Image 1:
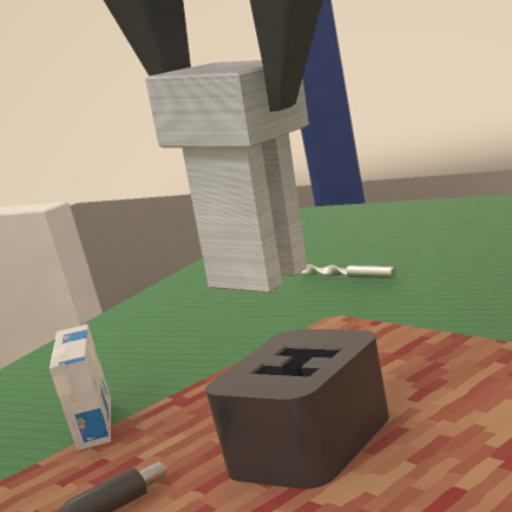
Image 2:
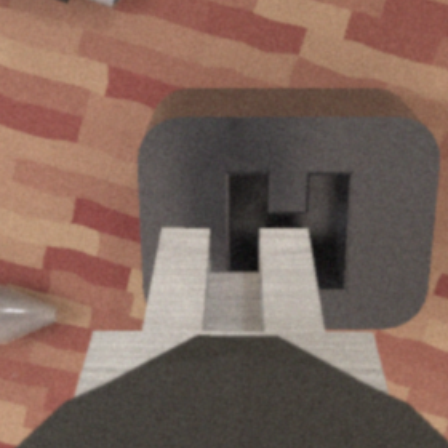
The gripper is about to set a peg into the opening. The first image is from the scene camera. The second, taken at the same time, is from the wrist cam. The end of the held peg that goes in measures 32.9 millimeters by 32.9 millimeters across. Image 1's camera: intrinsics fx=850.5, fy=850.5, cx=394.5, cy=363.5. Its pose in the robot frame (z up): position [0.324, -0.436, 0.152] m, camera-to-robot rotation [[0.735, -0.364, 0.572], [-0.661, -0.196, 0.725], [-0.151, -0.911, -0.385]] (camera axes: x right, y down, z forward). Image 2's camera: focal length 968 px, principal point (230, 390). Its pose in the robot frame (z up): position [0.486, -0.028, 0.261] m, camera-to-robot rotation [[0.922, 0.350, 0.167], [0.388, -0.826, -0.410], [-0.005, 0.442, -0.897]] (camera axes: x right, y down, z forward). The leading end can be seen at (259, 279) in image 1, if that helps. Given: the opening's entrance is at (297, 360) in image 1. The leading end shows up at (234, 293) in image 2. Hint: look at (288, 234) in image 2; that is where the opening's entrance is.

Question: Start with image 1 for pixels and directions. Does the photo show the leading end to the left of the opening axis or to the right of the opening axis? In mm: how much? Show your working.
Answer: Leading end at (259, 279), opening at (297, 360)
Gap along the axis ≈ 47.9 mm
Pushed straight in, it lands at (280, 373)
Its miss has a component of 19.2 px left
Scale that way ≈ 2.05 px/mm
Offset = 19.2 / 2.05 = 9.4 mm
Answer: left, 9.4 mm

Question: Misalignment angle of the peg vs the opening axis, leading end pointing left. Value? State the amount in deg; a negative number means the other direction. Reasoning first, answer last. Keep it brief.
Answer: Leading end at (259, 279)
50 mm back along its center line: (241, 170)
If it were straight, that would be at (234, 171)
The difference has a component of 6.4 px right
At about 2.3 px/mm, that's 6.4 / 2.3 = 2.8 mm
Its tail end leans asin(2.8 / 50) = 3° that way, so its leading end points left
Answer: 3

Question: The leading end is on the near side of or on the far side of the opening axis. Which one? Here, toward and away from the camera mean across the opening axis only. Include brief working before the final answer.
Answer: Image 1: leading end at (259, 279), opening at (297, 360)
Image 2: leading end at (234, 293), opening at (288, 234)
Let g be the gap along the axis, d the offset away from image 1's camera, and s the offset to the right in image 1
s ≈ -9.4 mm
In image 1 it looks 40.4 mm out along the axis: 0.93 g + 0.36 d = 40.4
In image 2 it looks -14.6 mm across the axis (right is positive): 0.9 d + 0.44 s = -14.6
Solving: g = 47.9 mm, d = -11.6 mm
Answer: near side

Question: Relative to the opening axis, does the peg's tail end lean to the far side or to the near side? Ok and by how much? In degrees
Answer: near side, 3°
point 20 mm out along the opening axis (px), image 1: (289, 323)
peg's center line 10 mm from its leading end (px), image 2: (234, 311)
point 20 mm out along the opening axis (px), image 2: (291, 257)
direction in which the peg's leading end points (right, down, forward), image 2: [0.01, -0.51, 0.86]
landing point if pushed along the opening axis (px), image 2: (234, 232)

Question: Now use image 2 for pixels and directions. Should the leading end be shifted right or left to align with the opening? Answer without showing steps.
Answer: right

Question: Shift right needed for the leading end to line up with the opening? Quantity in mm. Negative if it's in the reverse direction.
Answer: 14.9
